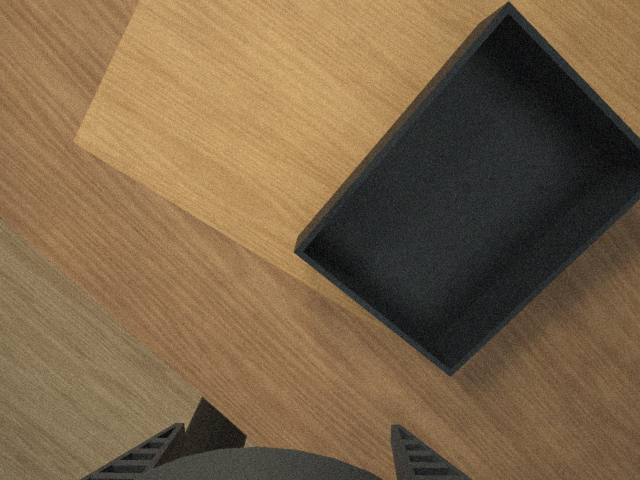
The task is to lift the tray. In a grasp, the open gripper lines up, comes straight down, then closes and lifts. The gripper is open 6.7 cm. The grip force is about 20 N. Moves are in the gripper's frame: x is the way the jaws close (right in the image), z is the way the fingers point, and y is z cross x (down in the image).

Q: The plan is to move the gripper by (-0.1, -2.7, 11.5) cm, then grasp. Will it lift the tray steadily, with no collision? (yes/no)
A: no

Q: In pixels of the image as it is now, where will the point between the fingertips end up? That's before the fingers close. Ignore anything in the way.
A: (302, 251)

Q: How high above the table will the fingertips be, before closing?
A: 4.2 cm

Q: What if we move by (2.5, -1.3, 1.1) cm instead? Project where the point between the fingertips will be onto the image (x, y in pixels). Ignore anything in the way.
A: (361, 376)

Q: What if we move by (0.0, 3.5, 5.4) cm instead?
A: (299, 409)

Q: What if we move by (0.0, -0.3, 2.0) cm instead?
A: (292, 384)

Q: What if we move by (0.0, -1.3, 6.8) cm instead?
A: (299, 305)
